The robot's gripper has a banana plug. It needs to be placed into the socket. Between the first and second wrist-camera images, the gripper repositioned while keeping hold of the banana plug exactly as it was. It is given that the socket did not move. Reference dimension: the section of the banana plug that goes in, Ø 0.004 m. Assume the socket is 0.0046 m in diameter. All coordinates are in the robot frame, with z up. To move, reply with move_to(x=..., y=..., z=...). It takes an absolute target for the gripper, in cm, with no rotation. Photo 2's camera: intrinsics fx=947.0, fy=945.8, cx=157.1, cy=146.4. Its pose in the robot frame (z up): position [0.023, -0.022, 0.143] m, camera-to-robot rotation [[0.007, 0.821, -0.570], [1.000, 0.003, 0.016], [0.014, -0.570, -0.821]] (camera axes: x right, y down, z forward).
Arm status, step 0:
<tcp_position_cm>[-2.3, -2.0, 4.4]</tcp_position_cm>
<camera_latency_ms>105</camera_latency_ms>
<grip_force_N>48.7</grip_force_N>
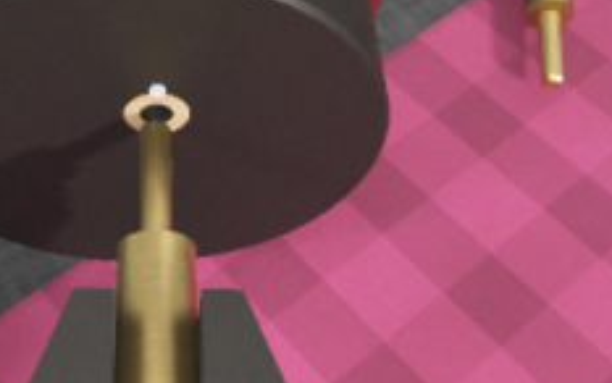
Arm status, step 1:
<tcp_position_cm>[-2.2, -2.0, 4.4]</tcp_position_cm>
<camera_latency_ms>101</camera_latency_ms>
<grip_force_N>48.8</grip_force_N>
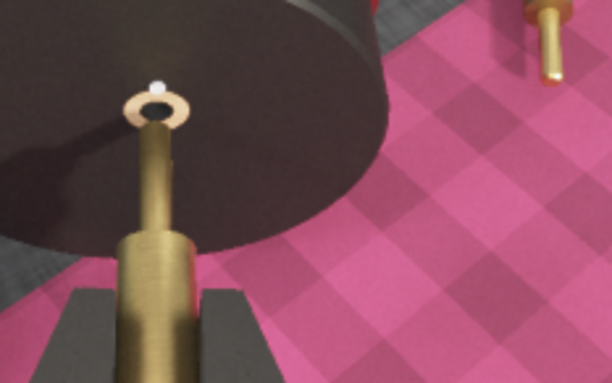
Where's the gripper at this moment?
[-2.2, -2.0, 4.4]
